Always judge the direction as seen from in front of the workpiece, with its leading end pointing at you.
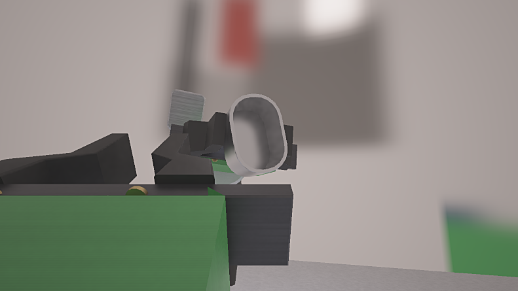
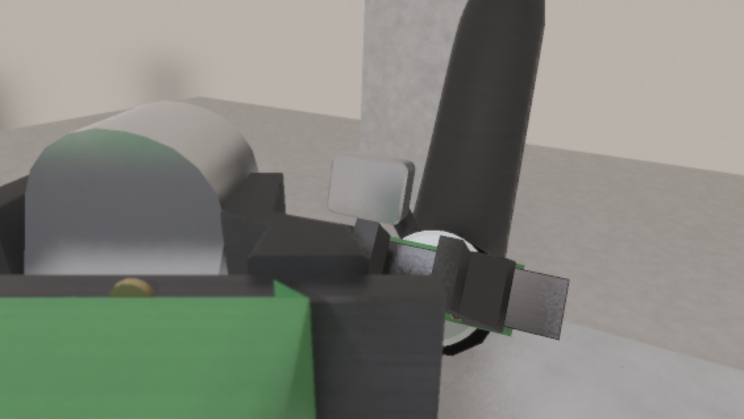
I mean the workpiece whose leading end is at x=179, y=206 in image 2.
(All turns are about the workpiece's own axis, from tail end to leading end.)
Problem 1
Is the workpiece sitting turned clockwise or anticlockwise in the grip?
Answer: anticlockwise

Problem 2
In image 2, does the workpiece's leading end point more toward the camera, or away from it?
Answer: away

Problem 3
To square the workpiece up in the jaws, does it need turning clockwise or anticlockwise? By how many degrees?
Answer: clockwise, 16 deg
